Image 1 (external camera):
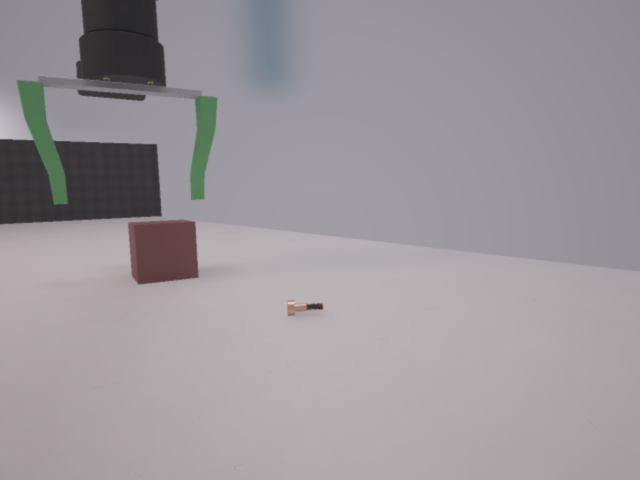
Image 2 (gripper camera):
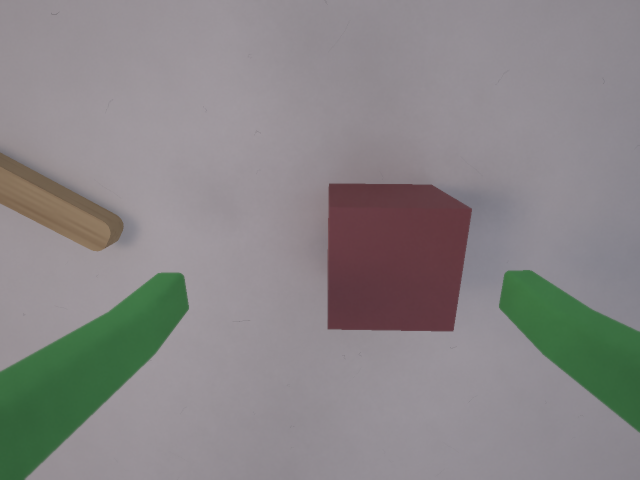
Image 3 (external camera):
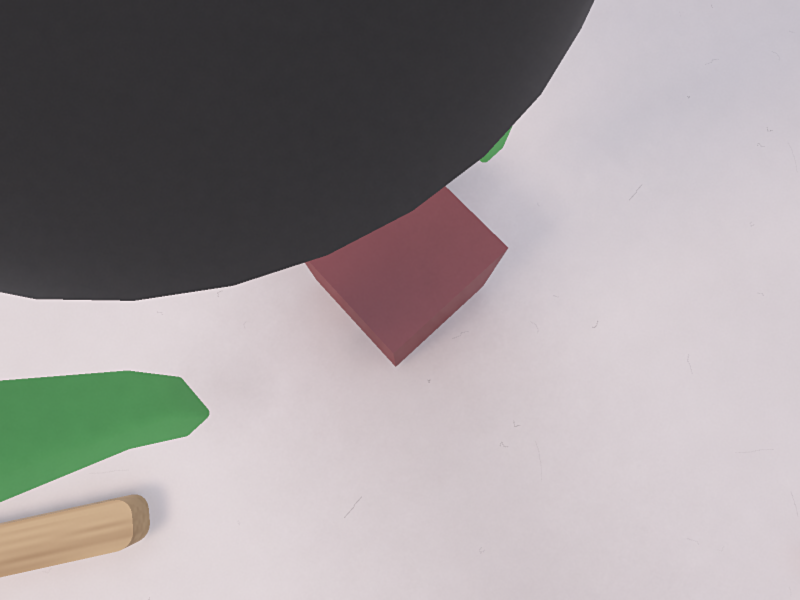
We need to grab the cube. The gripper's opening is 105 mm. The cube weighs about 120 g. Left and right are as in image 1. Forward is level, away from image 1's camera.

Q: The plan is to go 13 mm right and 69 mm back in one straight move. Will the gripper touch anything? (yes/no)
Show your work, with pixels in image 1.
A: Path of the gripper's tip: [134, 201] to [113, 202]
Height above the table: 71 mm to 71 mm
Nothing is in the way.
Answer: no
